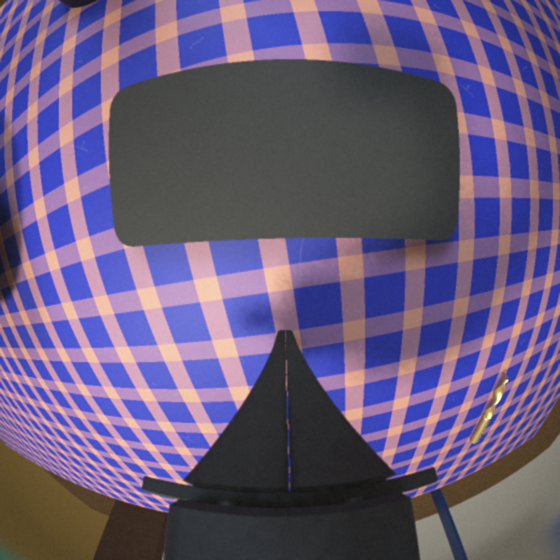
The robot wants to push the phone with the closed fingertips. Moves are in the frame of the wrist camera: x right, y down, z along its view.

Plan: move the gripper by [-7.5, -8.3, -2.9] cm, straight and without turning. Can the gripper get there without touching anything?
No

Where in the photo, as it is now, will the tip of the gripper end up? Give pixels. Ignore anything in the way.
[121, 154]
